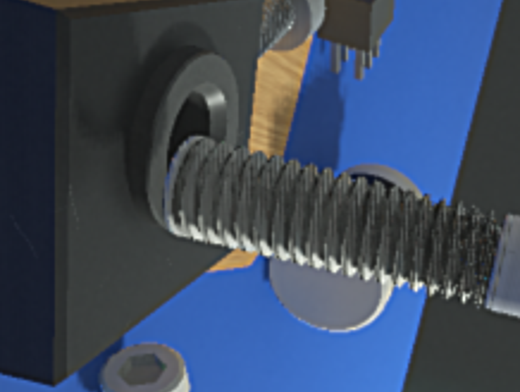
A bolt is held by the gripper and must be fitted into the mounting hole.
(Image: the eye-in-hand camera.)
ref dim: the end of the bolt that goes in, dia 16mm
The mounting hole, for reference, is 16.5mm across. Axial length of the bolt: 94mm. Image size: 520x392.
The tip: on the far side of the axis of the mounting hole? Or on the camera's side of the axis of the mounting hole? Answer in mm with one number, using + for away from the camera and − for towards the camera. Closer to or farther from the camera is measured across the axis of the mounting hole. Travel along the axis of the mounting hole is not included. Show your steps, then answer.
Tip at (186,185), mounting hole at (198,143)
Gap along the axis ≈ 5.8 mm
Pushed straight in, it lands at (147,174)
Its miss has a component of 42.2 px towards the camera
Scale that way ≈ 2.99 px/mm
Offset = 42.2 / 2.99 = 14.1 mm
Answer: -14.1
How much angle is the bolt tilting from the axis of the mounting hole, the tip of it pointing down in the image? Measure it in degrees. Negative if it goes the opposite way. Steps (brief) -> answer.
Tip at (186,185)
50 mm back along its center line: (509,264)
If it were straight, that would be at (507,272)
The difference has a component of 8.6 px up in the image
At about 6.31 px/mm, that's 8.6 / 6.31 = 1.4 mm
Its back end leans asin(1.4 / 50) = 2° that way, so its tip points down in the image
Answer: +2
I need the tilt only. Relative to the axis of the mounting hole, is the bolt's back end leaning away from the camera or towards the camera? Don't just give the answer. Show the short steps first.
If it were straight, the bolt would be seen about 67° from end-on
It's seen about 69° from end-on
Its back end leans 69 - 67 = 2° away from the camera, so its tip points towards the camera
Answer: Away
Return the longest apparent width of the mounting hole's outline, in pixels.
98 px
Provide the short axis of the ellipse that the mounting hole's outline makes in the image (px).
44 px
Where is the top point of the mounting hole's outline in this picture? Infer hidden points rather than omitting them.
(211,95)
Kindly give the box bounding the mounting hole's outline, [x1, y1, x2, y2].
[173, 94, 221, 191]
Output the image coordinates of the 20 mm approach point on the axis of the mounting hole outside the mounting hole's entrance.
(317,176)
